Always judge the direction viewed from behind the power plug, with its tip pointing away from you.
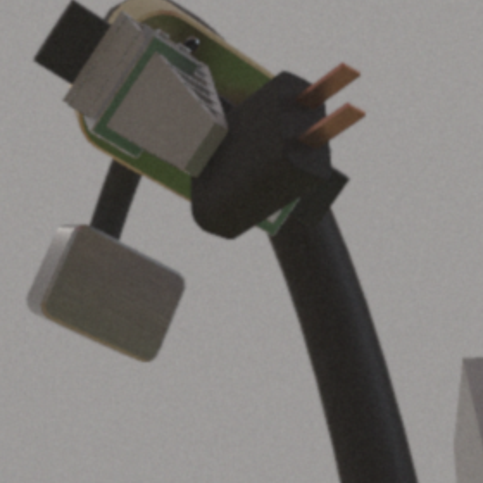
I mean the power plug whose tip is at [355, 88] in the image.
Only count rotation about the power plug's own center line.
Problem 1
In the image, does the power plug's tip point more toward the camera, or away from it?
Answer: toward
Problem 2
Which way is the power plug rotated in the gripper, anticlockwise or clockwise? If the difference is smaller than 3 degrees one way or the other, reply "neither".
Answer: clockwise
